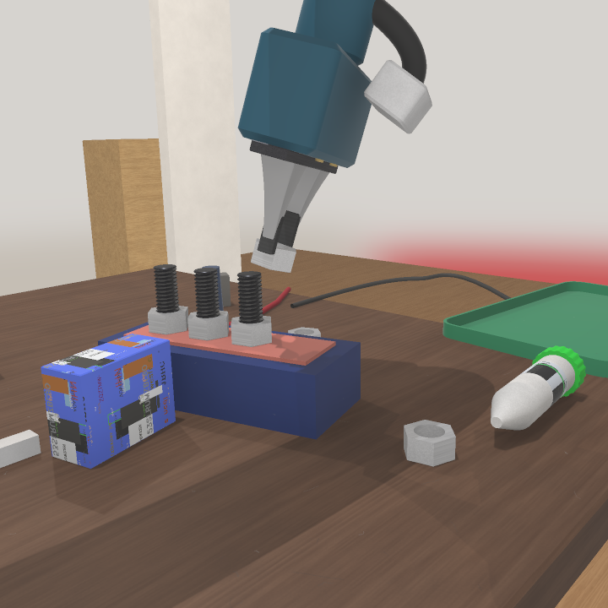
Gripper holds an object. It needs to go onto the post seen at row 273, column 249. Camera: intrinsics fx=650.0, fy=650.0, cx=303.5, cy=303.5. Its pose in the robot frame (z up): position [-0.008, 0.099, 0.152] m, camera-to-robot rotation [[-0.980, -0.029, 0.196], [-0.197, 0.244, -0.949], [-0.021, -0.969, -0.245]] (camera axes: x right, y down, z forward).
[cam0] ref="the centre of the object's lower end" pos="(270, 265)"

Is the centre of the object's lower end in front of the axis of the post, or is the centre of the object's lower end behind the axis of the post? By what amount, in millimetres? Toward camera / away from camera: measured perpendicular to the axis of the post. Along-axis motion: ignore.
Can't tell exactly from this view: somewhere between 12.0 mm in front and 2.0 mm behind. A closer look or another angle would help.
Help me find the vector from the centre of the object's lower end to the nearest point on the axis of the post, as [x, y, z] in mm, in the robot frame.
[14.3, -0.2, 0.0]
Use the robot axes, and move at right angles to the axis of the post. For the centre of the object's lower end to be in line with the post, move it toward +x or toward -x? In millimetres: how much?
+x, 14.3 mm
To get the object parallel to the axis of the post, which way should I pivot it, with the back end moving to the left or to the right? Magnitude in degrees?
Left, 17 degrees
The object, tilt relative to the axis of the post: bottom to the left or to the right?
Left
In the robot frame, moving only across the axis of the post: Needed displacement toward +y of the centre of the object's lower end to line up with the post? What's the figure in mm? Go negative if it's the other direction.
-0.2
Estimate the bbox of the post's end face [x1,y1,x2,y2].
[237, 271, 260, 275]
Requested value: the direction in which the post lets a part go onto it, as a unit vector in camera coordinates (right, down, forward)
[0.02, 0.97, 0.24]
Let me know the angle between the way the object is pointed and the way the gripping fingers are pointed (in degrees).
0 degrees
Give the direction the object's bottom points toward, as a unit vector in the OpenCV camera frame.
[-0.27, 0.94, 0.21]
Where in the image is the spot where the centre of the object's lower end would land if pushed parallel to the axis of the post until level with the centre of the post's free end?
(270, 273)
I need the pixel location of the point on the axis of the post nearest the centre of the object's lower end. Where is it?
(249, 265)
